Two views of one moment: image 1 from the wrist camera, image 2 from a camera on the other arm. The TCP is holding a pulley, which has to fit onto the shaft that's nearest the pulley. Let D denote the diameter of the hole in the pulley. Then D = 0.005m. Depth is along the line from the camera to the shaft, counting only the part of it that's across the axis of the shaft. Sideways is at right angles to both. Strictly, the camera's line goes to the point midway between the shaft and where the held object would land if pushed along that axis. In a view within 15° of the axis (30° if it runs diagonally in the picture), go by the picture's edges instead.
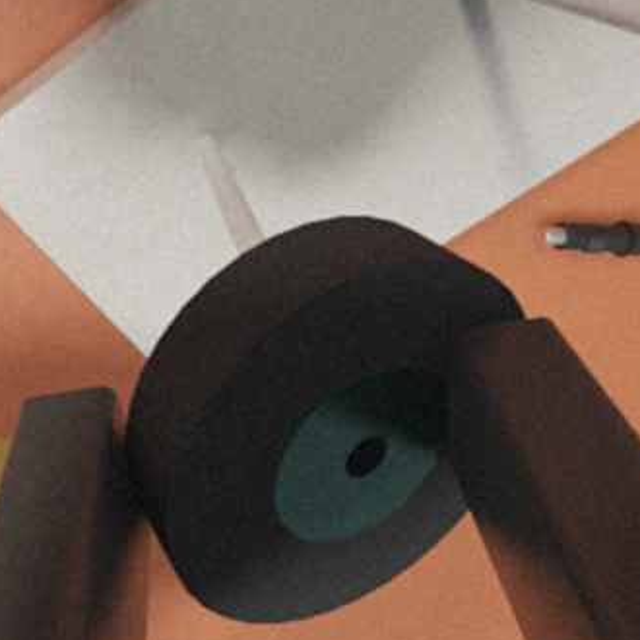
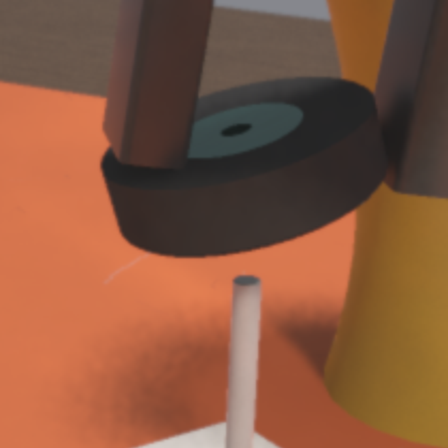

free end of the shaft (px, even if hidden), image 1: (280, 308)
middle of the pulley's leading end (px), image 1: (303, 392)
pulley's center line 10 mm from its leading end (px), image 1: (359, 450)
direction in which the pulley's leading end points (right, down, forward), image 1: [-0.40, -0.40, 0.82]
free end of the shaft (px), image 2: (247, 279)
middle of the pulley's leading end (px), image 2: (253, 197)
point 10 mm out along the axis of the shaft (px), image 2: (250, 218)
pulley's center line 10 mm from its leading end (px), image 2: (238, 136)
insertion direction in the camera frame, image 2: [-0.05, 0.90, 0.42]
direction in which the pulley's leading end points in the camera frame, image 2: [0.23, 0.85, 0.47]
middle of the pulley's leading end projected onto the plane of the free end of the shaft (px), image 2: (249, 273)
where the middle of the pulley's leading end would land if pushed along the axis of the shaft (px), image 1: (275, 327)
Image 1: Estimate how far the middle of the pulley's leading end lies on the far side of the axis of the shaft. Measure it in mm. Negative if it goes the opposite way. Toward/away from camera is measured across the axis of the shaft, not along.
2.3
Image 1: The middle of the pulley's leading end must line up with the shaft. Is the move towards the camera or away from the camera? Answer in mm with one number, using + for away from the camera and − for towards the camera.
-2.3
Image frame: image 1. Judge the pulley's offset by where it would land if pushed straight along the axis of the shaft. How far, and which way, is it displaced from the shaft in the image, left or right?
1.5 mm left
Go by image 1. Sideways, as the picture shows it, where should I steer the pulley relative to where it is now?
Further right
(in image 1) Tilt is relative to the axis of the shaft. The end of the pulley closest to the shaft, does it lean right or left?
It leans left.
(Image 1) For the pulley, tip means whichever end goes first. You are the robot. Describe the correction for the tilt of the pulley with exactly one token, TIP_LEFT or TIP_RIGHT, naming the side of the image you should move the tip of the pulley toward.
TIP_RIGHT
